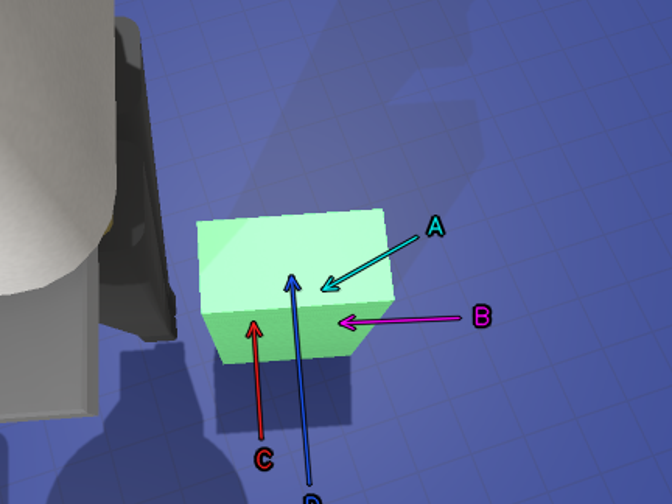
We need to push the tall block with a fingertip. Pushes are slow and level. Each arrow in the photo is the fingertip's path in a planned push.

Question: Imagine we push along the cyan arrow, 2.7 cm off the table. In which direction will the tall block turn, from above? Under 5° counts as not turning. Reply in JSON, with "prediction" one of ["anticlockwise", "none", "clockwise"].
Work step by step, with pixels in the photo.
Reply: The push goes from (416, 236) to (323, 289).
In the photo, it goes mostly left.
The center of mass is at (288, 301). Projected to the push's height, it's at (287, 310).
The push's line passes through the center of mass.
Pushing left, through the center of mass, slides it with almost no turn.
Answer: {"prediction": "none"}
